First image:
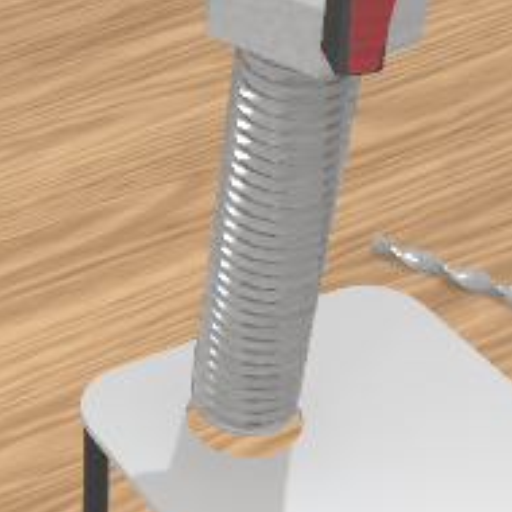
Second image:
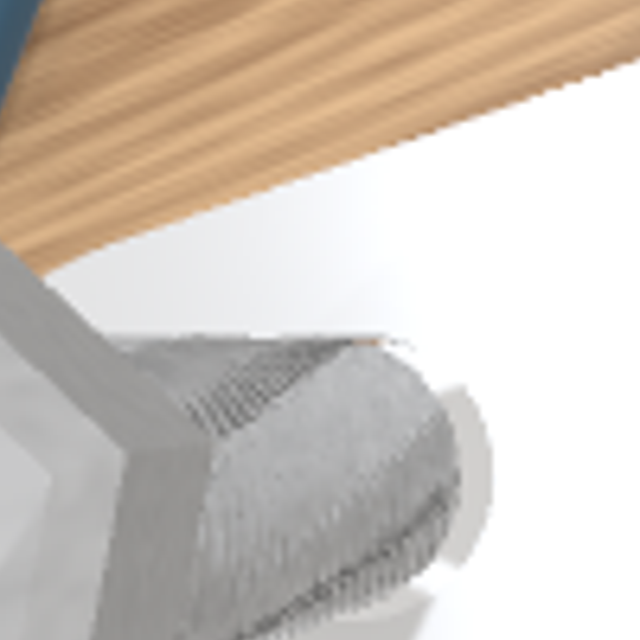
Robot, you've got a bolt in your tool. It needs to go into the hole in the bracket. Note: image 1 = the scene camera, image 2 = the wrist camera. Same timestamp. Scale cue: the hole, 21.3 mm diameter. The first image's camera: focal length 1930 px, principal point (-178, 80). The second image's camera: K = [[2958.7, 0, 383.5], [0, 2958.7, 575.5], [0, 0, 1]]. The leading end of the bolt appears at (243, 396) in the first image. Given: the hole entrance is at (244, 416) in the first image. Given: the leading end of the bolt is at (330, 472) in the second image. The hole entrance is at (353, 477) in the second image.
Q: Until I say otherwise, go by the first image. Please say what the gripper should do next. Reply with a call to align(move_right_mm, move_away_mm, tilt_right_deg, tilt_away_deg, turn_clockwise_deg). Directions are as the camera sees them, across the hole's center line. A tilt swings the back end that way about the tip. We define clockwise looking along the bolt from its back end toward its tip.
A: align(0.4, 0.3, -3, 8, 0)
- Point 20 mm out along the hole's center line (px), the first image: (249, 333)
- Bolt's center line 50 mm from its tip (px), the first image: (275, 201)
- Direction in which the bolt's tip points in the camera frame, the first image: [0.04, 0.76, 0.65]
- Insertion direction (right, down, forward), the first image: [0.07, 0.84, 0.53]
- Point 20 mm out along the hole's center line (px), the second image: (283, 447)
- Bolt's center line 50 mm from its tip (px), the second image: (124, 512)
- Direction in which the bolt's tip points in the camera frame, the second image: [0.21, -0.08, 0.97]
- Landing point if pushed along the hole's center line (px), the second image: (347, 479)
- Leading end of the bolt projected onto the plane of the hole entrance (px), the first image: (242, 417)

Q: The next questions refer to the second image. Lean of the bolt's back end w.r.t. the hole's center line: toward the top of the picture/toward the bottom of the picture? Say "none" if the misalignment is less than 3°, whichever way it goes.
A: Down

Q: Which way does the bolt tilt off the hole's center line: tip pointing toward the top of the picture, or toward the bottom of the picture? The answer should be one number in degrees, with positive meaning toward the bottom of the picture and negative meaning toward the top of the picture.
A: -9
